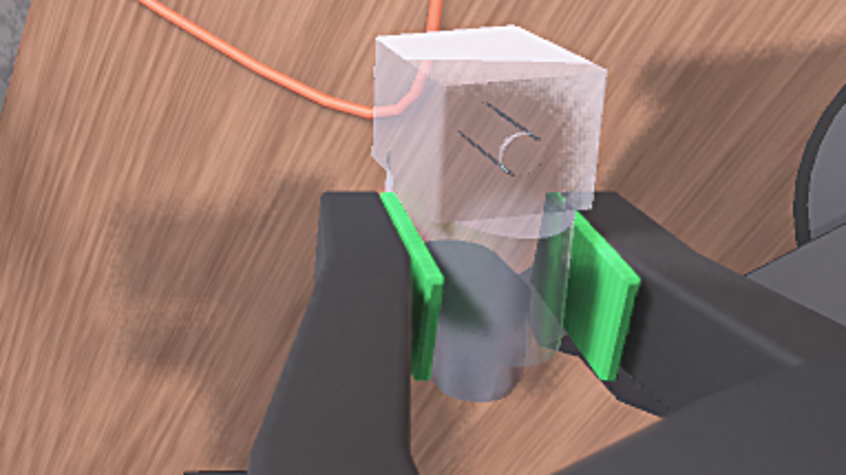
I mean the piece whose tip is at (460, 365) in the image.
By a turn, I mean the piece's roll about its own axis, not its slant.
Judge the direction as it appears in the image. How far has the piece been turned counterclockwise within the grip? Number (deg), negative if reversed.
5
